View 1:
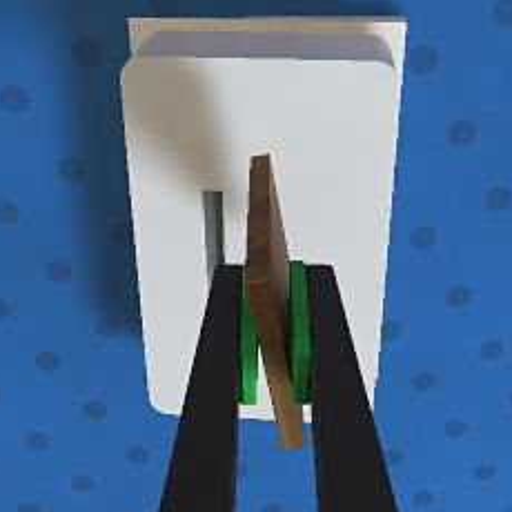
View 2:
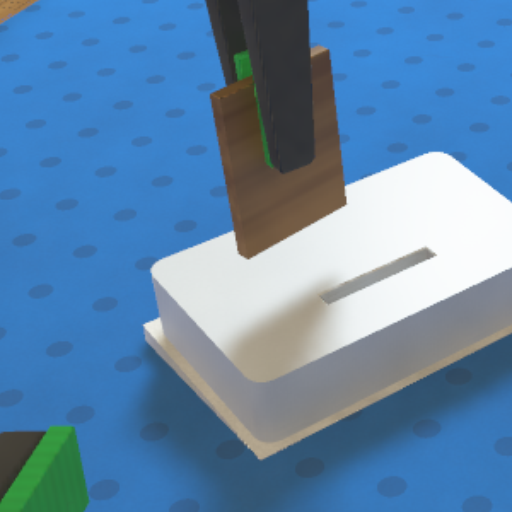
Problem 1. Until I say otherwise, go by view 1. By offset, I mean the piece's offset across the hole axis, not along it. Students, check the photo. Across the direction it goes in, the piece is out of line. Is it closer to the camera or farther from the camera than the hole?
Closer

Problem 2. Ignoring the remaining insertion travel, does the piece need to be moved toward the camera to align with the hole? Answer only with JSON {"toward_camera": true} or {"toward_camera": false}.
{"toward_camera": false}

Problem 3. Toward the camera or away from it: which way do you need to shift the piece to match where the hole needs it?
Away

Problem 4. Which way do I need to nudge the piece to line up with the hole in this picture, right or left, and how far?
Left, 9.5 mm

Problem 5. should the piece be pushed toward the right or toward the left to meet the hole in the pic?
toward the left

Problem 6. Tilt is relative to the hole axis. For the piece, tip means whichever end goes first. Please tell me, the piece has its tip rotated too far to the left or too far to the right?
Too far to the left.

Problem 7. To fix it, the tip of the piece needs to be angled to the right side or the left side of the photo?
It needs to be angled to the right side.

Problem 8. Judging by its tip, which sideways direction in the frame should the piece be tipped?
Right

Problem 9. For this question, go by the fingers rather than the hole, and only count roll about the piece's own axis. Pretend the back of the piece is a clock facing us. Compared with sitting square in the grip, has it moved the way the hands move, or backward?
It has moved backward, 10°.

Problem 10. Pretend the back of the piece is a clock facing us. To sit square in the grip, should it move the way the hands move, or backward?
It should move the way the hands move, 10°.

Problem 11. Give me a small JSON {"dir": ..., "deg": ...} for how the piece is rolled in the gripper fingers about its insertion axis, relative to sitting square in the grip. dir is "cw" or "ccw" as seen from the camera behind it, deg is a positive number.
{"dir": "ccw", "deg": 10}

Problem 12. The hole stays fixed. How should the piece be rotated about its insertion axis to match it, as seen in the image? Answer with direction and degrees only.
clockwise 10 degrees
